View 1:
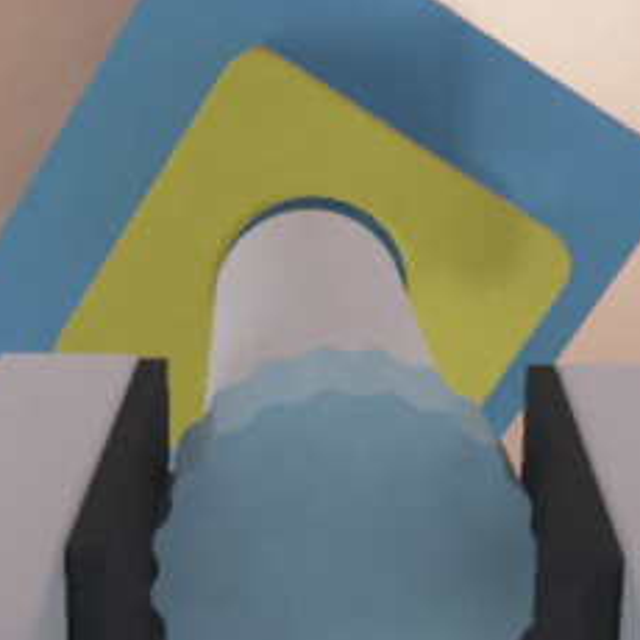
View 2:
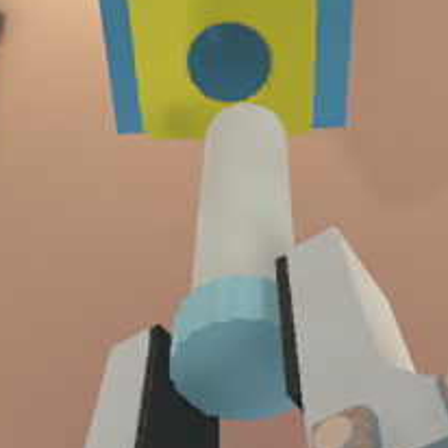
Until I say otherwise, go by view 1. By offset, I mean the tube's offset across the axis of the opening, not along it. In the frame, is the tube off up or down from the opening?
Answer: up
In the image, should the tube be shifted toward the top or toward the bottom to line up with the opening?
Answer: Toward the bottom
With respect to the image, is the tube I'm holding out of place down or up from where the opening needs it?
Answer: up
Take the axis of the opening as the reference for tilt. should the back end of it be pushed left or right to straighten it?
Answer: left
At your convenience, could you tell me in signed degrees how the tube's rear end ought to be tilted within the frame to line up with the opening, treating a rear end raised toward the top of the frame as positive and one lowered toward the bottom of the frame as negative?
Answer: -2°
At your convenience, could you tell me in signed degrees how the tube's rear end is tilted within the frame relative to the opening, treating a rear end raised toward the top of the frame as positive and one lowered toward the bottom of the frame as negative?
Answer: +2°
